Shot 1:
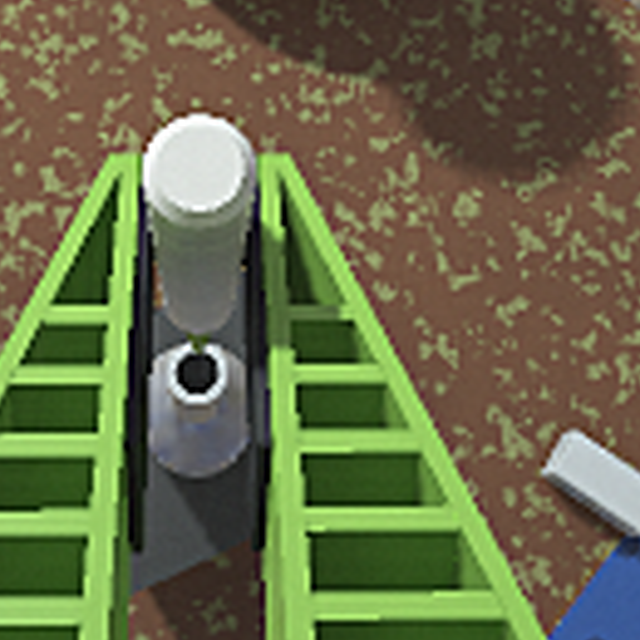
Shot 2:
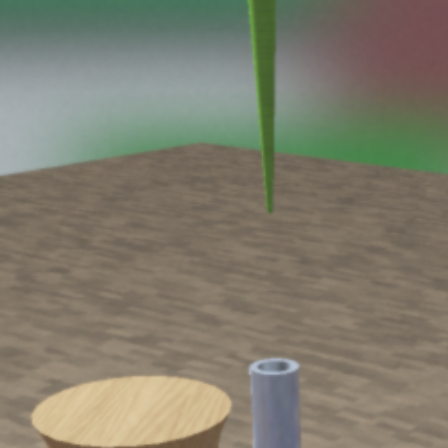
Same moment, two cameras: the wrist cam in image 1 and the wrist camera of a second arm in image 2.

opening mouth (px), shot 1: x=197, y=372
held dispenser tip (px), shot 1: x=198, y=351
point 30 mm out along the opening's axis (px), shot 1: x=197, y=353
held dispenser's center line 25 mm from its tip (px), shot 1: x=198, y=329
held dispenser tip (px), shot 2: x=270, y=212
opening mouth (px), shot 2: x=274, y=366
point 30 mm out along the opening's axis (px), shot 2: x=269, y=236
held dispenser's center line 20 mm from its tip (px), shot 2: x=266, y=117
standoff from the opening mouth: 35.2 mm
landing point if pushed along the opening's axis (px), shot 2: x=275, y=366
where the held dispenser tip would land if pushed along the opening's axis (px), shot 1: x=198, y=373
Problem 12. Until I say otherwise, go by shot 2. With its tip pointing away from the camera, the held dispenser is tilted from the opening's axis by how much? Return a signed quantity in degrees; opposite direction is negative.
0
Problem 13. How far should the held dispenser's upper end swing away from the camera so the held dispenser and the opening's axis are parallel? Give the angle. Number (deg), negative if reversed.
0
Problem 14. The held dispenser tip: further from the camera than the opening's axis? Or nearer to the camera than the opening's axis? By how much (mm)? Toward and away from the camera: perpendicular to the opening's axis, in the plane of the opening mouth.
0.1 mm nearer
